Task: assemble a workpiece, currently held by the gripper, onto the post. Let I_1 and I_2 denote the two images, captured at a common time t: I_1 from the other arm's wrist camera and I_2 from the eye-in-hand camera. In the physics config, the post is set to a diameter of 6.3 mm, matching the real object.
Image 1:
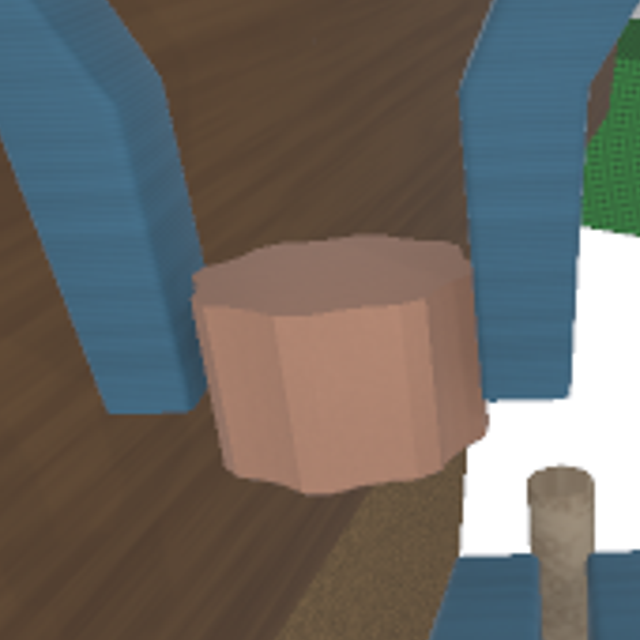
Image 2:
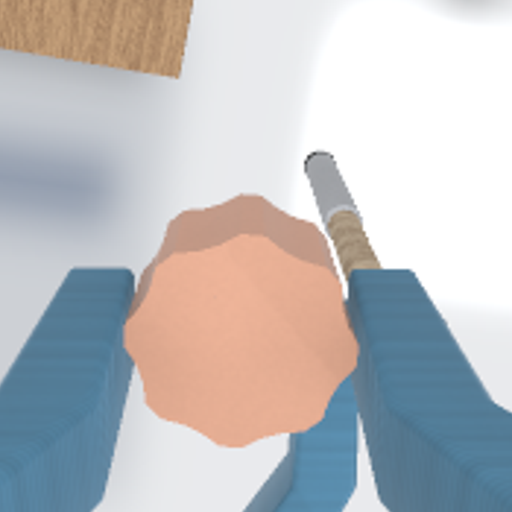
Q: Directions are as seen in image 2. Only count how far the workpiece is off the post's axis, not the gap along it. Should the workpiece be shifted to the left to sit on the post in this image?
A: No
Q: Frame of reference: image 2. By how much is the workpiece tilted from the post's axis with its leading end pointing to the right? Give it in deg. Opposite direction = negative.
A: 0
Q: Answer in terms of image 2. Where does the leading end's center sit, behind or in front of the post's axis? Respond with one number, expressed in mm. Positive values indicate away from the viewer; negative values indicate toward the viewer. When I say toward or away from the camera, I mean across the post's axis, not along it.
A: -11.6
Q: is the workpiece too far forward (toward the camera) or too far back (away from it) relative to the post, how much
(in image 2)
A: too far forward, 11.6 mm
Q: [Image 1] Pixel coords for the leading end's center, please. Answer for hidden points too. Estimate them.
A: (356, 432)
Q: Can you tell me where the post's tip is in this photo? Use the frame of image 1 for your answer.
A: (560, 480)
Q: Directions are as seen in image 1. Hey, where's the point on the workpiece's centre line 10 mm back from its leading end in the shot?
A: (343, 337)
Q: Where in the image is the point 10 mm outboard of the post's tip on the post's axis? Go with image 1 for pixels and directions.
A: (557, 381)
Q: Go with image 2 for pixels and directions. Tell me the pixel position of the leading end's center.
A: (241, 289)
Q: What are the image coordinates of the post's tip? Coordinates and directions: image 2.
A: (387, 331)
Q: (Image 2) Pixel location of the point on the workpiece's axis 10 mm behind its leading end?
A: (241, 321)
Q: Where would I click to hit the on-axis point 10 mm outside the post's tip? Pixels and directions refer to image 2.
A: (401, 366)
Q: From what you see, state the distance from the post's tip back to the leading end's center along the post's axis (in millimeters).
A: 2.3 mm
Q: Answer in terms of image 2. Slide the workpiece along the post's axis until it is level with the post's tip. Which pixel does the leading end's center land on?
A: (241, 282)
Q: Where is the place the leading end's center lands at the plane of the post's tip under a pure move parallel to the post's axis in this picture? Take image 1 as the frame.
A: (359, 453)
